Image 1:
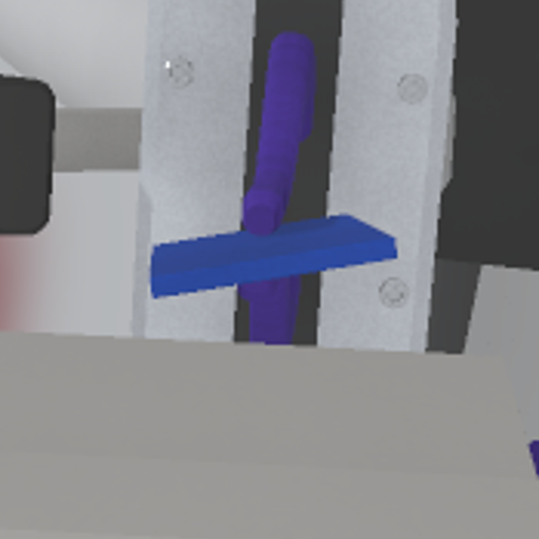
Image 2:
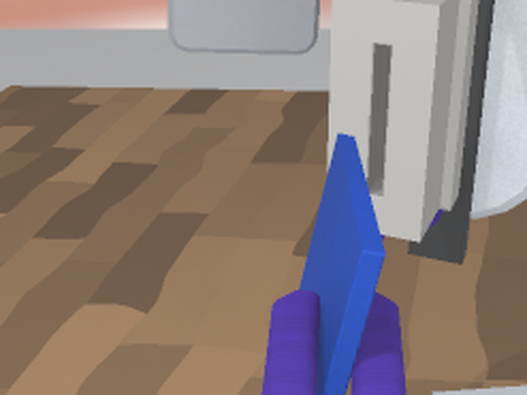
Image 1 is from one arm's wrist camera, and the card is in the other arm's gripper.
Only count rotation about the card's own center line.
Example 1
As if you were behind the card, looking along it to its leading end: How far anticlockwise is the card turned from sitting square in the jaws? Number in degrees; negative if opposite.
-13

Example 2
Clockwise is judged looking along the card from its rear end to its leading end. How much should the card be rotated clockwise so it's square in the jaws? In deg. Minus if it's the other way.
-13

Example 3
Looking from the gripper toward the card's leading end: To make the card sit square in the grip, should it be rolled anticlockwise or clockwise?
Anticlockwise

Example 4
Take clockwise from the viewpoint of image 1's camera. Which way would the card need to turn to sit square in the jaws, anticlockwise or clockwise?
Clockwise
